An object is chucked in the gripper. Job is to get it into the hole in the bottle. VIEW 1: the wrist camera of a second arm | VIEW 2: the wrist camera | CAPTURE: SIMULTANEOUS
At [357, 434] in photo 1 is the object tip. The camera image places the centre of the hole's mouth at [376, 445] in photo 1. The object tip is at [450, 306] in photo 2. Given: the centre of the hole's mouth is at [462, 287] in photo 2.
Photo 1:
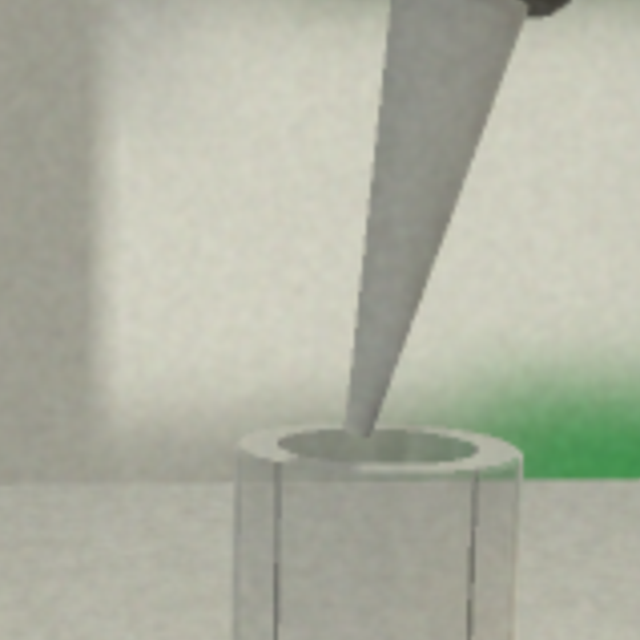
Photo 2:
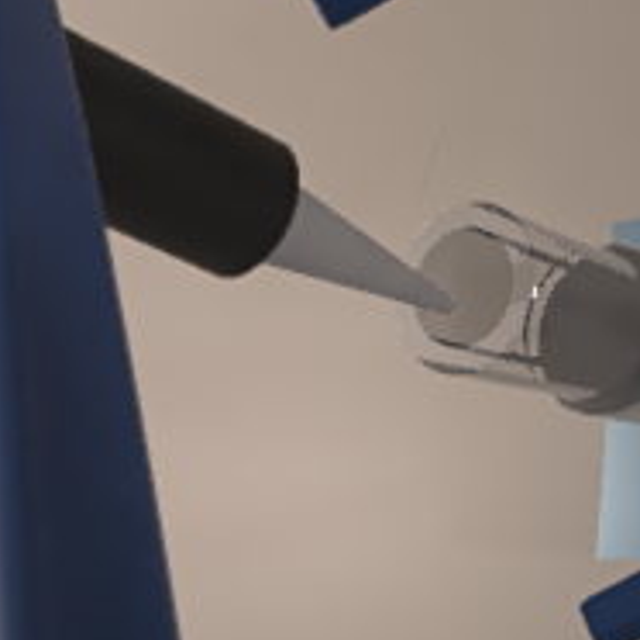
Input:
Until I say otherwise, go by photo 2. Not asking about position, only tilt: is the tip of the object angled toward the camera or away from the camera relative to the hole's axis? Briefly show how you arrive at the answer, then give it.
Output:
Tip at [450, 306]
50 mm back along its center line: [139, 155]
If it were straight, that would be at [166, 224]
The difference has a component of 55.1 px away from the camera
At about 6.47 px/mm, that's 55.1 / 6.47 = 8.5 mm
Its tail end leans asin(8.5 / 50) = 10° that way, so its tip points toward the camera
Answer: Toward
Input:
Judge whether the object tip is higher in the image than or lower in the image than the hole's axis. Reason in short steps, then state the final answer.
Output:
Tip at [450, 306], hole at [462, 287]
Gap along the axis ≈ 0.4 mm
Pushed straight in, it lands at [451, 307]
Its miss has a component of 22.2 px down in the image
Scale that way ≈ 8.14 px/mm
Offset = 22.2 / 8.14 = 2.7 mm
Answer: Lower
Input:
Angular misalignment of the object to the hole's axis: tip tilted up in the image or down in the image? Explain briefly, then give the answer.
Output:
Tip at [450, 306]
50 mm back along its center line: [139, 155]
If it were straight, that would be at [166, 224]
The difference has a component of 59.4 px up in the image
At about 10.2 px/mm, that's 59.4 / 10.2 = 5.8 mm
Its tail end leans asin(5.8 / 50) = 7° that way, so its tip points down in the image
Answer: Down
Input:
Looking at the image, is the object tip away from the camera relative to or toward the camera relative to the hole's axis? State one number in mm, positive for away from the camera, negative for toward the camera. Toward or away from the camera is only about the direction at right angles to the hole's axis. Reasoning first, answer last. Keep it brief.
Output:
Photo 2: tip at [450, 306], hole at [462, 287]
Photo 1: tip at [357, 434], hole at [376, 445]
Let g be the gap along the axis, d the offset away from photo 2's camera, and s the offset downward in photo 2
s ≈ 2.7 mm
In photo 2 it looks 0.7 mm out along the axis: 0.56 g + 0.83 d - 0.01 s = 0.7
In photo 1 it looks 0.8 mm out along the axis: 0.98 g + 0.13 d + 0.12 s = 0.8
Solving: g = 0.4 mm, d = 0.6 mm
Answer: +0.6
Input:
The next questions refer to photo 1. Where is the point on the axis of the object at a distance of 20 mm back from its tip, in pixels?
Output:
[417, 179]
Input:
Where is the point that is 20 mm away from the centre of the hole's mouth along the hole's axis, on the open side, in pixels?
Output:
[384, 178]
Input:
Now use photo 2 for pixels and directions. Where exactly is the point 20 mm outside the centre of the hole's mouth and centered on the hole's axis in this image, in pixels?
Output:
[369, 258]
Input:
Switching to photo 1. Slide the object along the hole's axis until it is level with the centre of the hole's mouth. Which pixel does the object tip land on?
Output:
[357, 439]
